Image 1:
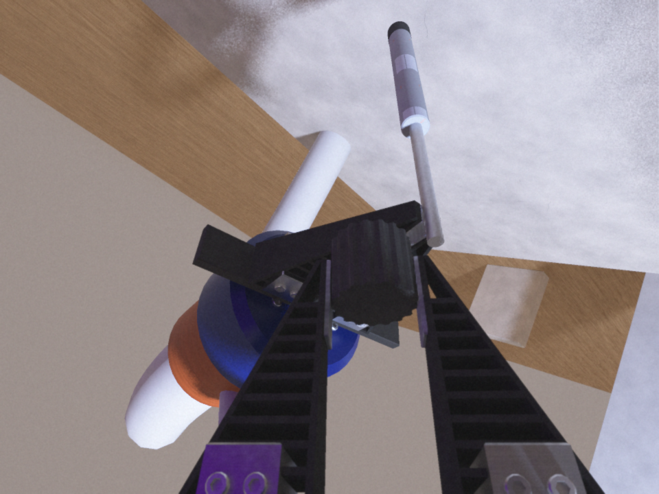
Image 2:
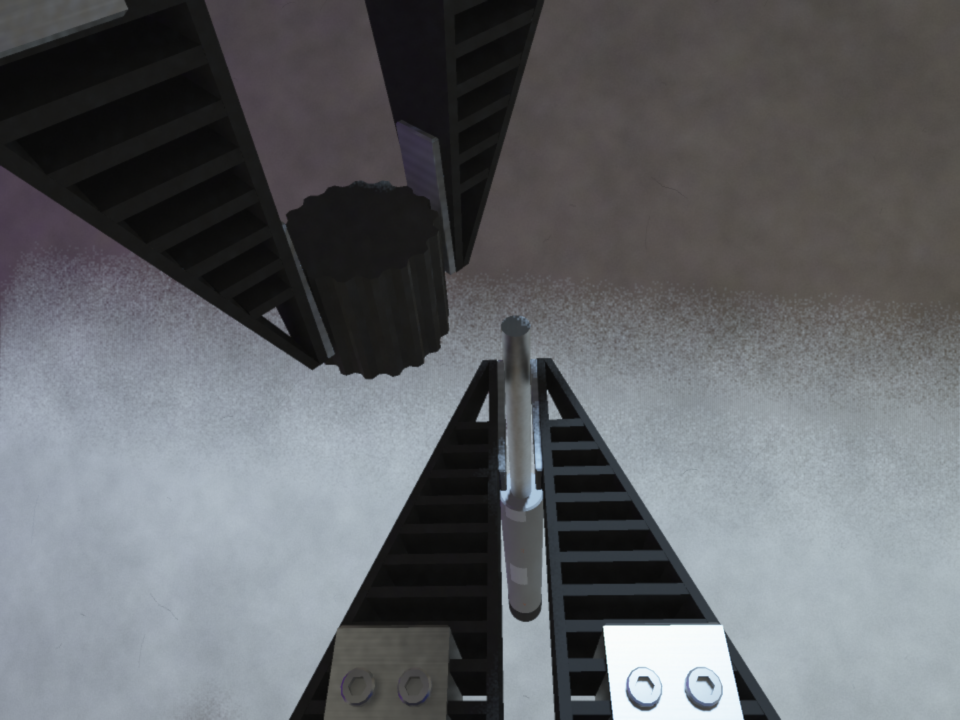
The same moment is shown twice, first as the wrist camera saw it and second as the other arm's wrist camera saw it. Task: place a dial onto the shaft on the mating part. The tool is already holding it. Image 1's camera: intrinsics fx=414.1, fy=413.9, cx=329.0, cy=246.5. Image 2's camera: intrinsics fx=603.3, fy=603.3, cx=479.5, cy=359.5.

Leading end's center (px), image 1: [370, 245]
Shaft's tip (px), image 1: [435, 241]
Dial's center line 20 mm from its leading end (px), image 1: [374, 298]
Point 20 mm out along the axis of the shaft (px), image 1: [444, 288]
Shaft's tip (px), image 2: [515, 325]
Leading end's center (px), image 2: [381, 325]
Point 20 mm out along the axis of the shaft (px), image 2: [512, 249]
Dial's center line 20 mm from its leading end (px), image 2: [361, 239]
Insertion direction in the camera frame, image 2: [0.07, 0.64, 0.76]
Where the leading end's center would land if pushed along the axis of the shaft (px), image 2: [390, 360]
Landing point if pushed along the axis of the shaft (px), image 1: [369, 222]
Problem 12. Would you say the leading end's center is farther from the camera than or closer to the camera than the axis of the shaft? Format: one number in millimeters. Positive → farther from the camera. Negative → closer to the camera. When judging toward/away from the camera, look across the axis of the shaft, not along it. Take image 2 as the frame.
-4.1
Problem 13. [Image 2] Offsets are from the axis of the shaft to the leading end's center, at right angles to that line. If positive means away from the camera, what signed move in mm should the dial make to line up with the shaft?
+4.1 mm
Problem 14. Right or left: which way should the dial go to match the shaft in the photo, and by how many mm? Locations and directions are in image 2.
Right, 25.9 mm
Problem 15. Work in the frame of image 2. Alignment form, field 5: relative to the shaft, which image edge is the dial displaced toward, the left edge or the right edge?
Left edge
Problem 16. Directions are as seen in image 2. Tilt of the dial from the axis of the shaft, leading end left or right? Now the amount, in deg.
Left, 2 deg
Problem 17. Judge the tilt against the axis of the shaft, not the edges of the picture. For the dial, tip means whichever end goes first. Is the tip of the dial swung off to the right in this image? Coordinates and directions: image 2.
No.
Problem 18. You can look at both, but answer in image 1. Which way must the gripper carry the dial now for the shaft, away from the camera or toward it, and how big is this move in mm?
Away from the camera, 14.2 mm.
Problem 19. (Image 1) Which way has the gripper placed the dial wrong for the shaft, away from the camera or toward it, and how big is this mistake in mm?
Toward the camera, 14.2 mm.
